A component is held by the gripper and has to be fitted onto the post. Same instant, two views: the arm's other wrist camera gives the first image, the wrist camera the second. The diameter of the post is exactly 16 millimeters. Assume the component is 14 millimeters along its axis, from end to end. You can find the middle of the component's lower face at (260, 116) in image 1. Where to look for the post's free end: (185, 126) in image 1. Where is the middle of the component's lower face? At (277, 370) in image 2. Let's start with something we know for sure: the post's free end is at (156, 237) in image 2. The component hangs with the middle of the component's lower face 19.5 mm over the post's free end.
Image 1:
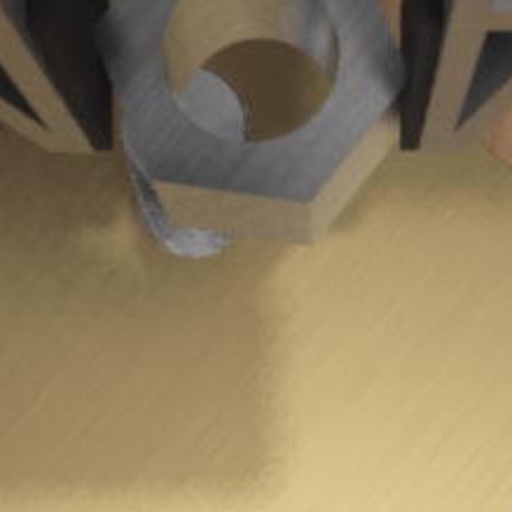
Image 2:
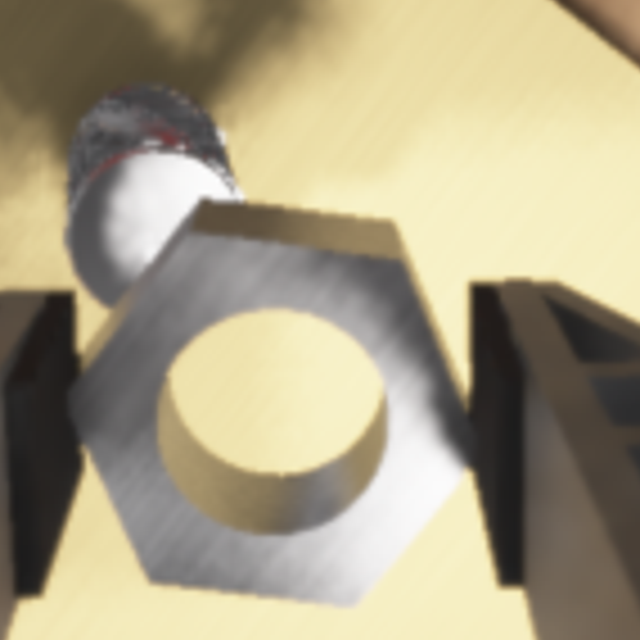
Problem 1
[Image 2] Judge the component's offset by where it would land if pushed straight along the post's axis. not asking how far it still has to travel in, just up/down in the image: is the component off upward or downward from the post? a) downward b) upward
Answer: a
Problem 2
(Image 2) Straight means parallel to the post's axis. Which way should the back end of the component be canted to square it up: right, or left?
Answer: It should be canted right.
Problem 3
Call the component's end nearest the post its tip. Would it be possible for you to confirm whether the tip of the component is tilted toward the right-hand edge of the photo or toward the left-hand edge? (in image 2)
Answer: It is tilted toward the right-hand edge.
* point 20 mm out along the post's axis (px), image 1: (178, 51)
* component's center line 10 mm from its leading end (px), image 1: (253, 72)
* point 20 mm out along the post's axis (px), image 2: (163, 300)
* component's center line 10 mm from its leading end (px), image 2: (274, 409)
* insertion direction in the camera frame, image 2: [-0.12, -0.23, 0.97]
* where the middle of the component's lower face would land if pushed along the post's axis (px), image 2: (258, 302)
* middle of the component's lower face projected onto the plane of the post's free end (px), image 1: (255, 178)
